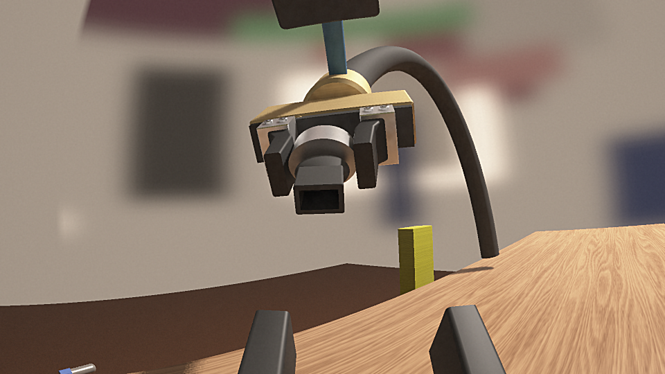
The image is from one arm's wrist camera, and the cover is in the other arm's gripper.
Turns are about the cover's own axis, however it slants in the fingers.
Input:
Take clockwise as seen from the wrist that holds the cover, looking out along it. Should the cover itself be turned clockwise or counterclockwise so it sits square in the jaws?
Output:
Clockwise
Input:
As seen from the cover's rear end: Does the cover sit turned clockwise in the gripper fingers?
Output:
No
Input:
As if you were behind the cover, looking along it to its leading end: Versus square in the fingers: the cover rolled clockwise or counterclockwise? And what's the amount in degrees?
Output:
Counterclockwise, 6 degrees
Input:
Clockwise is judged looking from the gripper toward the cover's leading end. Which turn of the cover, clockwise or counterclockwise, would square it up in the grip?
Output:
Clockwise
